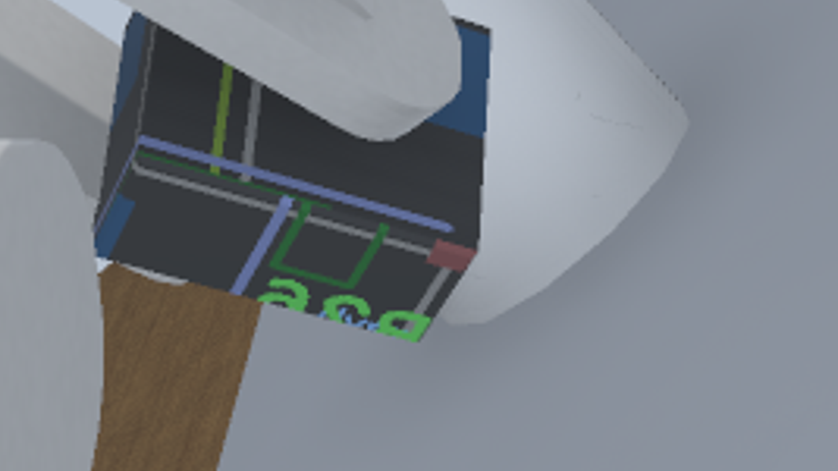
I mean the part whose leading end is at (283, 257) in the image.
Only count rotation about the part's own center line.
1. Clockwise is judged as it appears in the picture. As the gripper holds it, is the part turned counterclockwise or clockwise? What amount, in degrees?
Counterclockwise, 21°

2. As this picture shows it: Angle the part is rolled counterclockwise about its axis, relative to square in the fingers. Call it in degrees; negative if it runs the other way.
21

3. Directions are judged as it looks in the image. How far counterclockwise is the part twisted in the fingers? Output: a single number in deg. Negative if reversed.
21

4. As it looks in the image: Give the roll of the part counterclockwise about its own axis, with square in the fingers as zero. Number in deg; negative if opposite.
21

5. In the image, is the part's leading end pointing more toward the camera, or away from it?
Toward
